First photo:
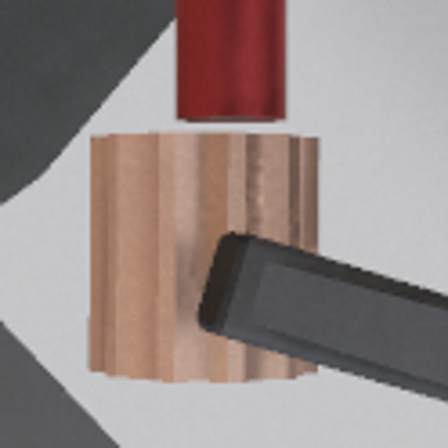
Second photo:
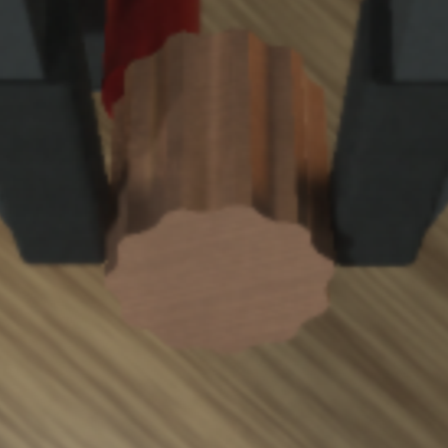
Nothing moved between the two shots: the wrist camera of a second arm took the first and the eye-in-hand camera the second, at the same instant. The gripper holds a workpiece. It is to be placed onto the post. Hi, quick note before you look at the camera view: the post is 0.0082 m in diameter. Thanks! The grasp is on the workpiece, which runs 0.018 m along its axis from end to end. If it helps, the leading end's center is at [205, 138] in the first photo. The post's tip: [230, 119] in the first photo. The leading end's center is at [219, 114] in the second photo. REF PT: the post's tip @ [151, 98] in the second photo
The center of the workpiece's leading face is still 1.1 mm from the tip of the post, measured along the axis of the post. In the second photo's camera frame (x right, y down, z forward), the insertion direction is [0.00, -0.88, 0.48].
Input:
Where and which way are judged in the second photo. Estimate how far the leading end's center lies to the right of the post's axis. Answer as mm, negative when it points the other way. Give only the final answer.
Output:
6

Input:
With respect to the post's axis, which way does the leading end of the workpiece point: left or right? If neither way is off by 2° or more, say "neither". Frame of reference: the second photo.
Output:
neither

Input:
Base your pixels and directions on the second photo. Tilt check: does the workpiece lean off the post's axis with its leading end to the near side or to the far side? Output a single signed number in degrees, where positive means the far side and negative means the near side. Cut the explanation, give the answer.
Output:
0

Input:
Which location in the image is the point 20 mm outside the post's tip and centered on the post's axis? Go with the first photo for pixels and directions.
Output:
[230, 393]

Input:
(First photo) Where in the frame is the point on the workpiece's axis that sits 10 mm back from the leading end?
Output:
[204, 268]

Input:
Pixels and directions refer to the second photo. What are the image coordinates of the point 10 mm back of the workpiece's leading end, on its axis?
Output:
[220, 206]

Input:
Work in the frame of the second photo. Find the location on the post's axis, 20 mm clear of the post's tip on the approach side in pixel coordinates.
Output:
[144, 291]

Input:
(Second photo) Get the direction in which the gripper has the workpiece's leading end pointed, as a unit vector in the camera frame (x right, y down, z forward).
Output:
[-0.01, -0.88, 0.47]

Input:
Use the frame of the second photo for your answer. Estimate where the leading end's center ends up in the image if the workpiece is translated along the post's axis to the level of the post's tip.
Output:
[219, 104]

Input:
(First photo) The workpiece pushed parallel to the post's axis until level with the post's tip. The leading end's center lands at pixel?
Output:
[205, 124]

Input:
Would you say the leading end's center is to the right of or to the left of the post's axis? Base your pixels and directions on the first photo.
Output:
Left

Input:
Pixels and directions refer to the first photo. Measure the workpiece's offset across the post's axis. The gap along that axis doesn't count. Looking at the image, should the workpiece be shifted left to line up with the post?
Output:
No
